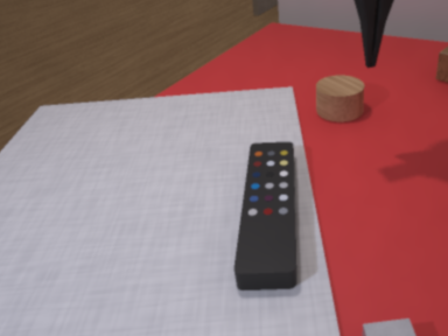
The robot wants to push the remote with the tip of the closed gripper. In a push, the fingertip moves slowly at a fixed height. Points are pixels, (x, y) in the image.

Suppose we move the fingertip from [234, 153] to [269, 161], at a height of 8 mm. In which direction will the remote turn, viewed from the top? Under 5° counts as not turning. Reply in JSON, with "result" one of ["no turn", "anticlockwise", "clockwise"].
{"result": "clockwise"}
